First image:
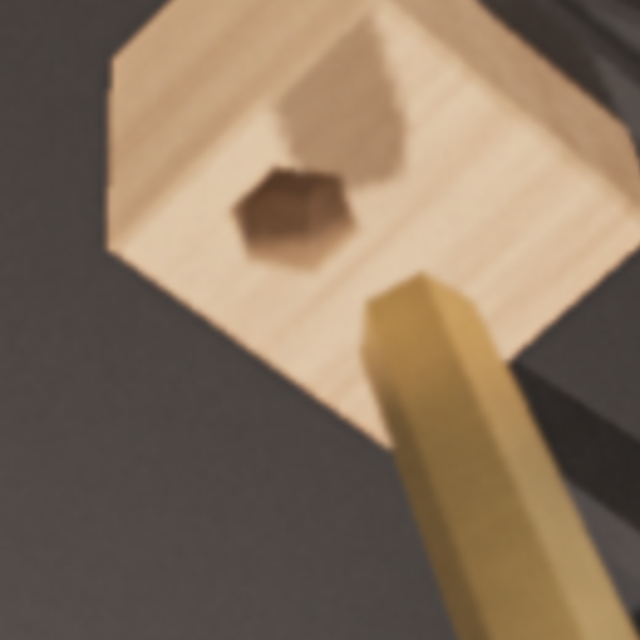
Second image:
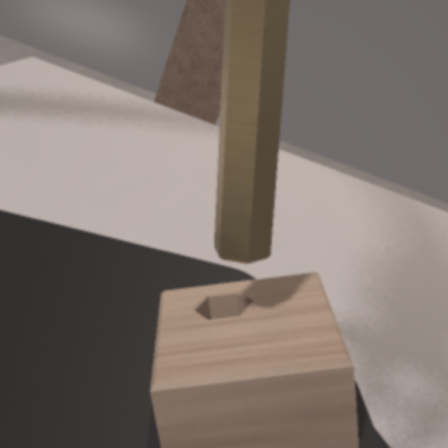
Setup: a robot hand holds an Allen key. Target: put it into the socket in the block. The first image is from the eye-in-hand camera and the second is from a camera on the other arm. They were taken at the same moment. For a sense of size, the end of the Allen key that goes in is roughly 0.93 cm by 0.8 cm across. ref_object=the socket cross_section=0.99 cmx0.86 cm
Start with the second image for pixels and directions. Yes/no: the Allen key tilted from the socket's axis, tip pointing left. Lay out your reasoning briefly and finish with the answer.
Tip at [241, 254]
30 mm back along its center line: [253, 55]
If it were straight, that would be at [217, 58]
The difference has a component of 37.2 px right
At about 7.14 px/mm, that's 37.2 / 7.14 = 5.2 mm
Its rear end leans asin(5.2 / 30) = 10° that way, so its tip points left
Answer: Yes
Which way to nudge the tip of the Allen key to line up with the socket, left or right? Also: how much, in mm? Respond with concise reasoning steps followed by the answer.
Tip at [241, 254], socket at [222, 304]
Gap along the axis ≈ 12.0 mm
Pushed straight in, it lands at [250, 322]
Its miss has a component of 24.9 px right
Scale that way ≈ 6.0 px/mm
Offset = 24.9 / 6.0 = 4.1 mm
Answer: 4.1 mm left
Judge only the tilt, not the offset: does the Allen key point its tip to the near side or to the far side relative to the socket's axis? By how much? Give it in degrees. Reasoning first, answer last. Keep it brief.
If it were straight, the Allen key would be seen about 66° from end-on
It's seen about 70° from end-on
Its rear end leans 70 - 66 = 4° to the far side, so its tip points to the near side
Answer: 4 degrees to the near side
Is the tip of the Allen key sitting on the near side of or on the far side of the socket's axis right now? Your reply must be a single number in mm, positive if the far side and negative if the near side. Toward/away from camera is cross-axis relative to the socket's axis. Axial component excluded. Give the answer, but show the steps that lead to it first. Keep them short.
The second image: tip at [241, 254], socket at [222, 304]
The first image: tip at [415, 326], socket at [294, 221]
Let g be the gap along the axis, d the offset away from the second image's camera, and s the offset to the right in the second image
s ≈ 4.1 mm
In the second image it looks 7.2 mm out along the axis: 0.88 g + 0.47 d - 0.01 s = 7.2
In the first image it looks 8.4 mm out along the axis: 0.53 g - 0.62 d - 0.58 s = 8.4
Solving: g = 12.0 mm, d = -7.1 mm
Answer: -7.1
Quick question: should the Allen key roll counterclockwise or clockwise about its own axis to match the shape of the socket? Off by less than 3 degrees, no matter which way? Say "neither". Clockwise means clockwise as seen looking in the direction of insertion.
Counterclockwise
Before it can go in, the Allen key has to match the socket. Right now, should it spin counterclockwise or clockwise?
counterclockwise
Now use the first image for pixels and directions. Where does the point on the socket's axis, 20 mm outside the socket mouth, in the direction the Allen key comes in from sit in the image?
[309, 375]
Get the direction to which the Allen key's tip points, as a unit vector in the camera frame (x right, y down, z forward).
[-0.19, -0.37, 0.91]
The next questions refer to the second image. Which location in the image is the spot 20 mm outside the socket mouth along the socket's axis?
[207, 195]
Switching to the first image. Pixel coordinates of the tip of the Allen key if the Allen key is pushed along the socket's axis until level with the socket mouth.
[400, 237]
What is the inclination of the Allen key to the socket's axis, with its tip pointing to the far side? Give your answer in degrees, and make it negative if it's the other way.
9
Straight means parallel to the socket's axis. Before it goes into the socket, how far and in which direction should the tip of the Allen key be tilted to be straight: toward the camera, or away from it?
9° toward the camera
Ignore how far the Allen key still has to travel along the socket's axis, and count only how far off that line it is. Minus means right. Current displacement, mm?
-7.8 mm
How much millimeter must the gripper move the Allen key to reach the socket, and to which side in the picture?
7.8 mm to the left
